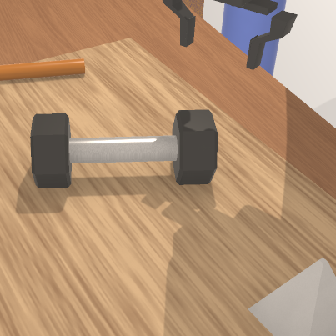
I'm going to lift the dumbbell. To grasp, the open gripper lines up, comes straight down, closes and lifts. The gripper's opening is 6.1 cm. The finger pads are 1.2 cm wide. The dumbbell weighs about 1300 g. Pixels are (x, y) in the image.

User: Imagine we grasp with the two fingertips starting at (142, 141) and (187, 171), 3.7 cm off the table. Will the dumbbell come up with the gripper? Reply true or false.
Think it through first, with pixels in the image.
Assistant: Way in: a finger hits the dumbbell at (137, 138).
Answer: false
